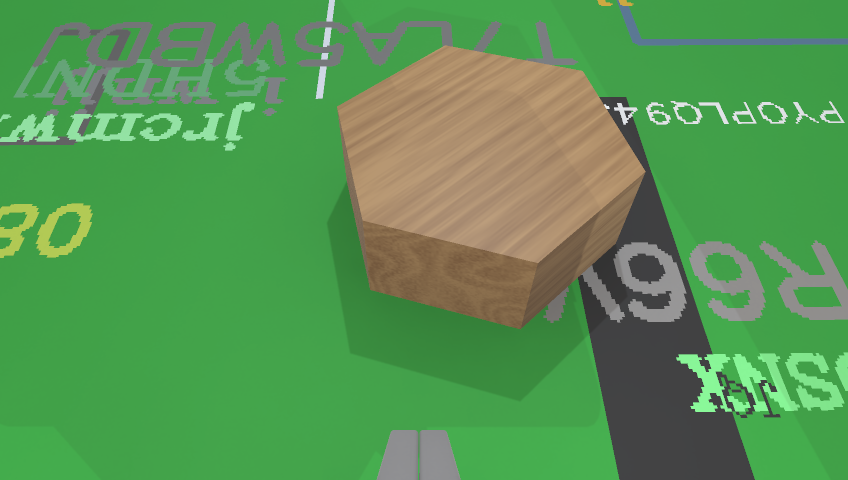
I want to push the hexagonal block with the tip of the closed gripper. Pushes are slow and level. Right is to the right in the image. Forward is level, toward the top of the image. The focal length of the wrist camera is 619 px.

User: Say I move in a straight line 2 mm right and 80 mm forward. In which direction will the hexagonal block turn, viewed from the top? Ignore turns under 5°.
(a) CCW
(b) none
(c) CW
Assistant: c

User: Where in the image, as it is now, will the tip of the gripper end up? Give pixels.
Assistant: (427, 164)

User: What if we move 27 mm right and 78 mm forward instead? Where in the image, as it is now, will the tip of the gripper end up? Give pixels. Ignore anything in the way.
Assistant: (522, 169)
